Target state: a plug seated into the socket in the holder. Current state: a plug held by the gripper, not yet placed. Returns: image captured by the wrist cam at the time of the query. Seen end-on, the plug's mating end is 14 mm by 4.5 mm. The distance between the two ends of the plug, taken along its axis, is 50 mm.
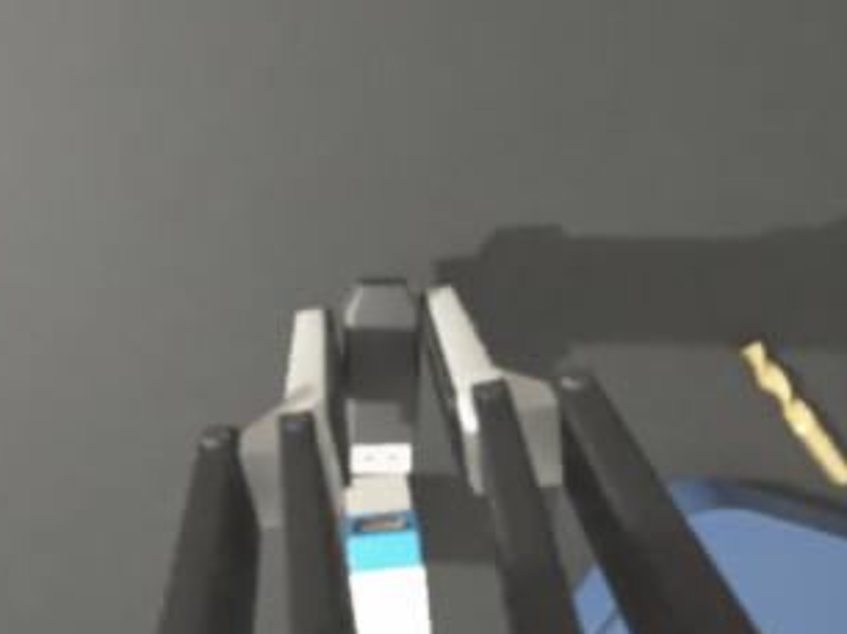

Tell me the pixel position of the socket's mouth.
[381, 523]
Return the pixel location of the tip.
[380, 467]
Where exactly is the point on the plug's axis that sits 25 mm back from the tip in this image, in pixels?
[381, 379]
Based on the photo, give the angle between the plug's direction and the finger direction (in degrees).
95.1
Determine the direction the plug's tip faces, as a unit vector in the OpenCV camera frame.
[0.02, 0.93, 0.37]
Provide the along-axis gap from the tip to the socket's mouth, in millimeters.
21.2
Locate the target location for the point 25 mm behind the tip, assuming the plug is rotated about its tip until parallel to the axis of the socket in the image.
[371, 383]
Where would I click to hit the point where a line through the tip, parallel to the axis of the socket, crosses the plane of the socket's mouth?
[387, 531]
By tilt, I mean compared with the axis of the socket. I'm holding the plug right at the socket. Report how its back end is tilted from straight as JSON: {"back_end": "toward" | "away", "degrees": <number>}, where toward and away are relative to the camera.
{"back_end": "away", "degrees": 3.2}
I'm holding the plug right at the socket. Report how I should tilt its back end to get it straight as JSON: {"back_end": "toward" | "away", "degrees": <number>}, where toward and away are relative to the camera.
{"back_end": "toward", "degrees": 3.2}
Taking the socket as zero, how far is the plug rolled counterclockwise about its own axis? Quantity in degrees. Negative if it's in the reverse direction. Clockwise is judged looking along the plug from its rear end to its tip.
-0.6
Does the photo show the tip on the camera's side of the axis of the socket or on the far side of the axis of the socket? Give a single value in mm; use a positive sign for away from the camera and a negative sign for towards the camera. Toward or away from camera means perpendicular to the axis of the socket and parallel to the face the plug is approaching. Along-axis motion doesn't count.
-3.0
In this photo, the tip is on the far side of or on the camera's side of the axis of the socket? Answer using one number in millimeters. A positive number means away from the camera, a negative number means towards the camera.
-3.0
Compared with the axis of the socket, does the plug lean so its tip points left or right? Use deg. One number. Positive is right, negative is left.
-5.8
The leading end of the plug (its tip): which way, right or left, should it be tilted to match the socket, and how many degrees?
Right, 5.8°
